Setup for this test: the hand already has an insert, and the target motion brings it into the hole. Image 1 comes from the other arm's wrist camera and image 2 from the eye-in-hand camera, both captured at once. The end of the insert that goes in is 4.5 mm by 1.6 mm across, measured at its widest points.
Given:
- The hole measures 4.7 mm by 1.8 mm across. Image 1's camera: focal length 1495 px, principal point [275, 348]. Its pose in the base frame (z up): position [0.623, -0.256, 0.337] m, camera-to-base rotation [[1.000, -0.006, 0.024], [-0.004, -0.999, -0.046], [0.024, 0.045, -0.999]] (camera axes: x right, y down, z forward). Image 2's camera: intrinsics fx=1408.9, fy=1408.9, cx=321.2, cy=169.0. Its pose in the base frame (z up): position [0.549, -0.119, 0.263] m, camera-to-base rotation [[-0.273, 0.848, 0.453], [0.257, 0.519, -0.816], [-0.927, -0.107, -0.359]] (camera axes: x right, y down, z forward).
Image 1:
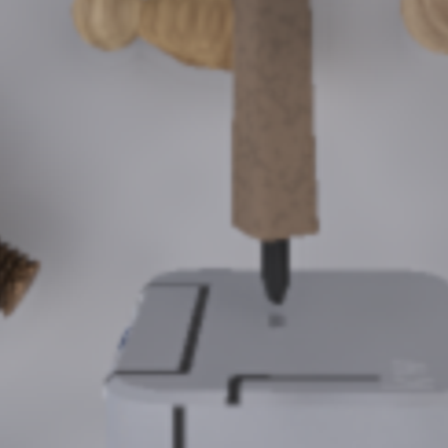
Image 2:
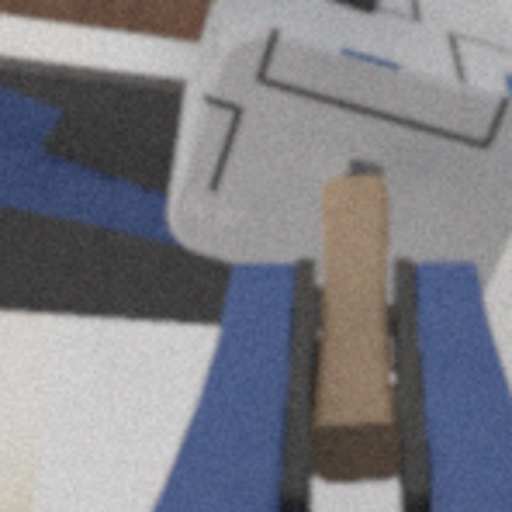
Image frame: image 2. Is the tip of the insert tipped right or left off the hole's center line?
right

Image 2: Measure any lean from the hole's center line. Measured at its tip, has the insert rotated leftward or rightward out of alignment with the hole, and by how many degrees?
Rightward, 2°

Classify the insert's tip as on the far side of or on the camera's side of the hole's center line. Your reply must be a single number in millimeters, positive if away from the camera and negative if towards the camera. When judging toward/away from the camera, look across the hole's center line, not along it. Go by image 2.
-1

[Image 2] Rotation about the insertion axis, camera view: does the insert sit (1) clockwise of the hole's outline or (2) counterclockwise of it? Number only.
2

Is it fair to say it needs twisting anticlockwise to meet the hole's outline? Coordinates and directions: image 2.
No

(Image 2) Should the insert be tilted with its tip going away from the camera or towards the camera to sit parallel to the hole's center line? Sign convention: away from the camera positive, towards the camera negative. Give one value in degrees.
-2

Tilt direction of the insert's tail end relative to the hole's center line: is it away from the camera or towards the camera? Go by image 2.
towards
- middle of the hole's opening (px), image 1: [275, 320]
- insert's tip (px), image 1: [275, 301]
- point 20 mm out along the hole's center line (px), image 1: [275, 108]
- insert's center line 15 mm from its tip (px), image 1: [273, 142]
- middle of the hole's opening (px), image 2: [366, 168]
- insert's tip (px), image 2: [355, 173]
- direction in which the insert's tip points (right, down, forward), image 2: [0.02, -0.45, 0.89]
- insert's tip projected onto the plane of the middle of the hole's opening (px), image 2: [354, 165]
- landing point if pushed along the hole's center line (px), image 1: [275, 325]

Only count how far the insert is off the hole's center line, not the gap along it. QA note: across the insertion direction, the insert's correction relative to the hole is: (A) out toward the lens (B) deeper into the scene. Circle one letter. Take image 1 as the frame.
B

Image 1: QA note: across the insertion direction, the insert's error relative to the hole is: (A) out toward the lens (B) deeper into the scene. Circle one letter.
A
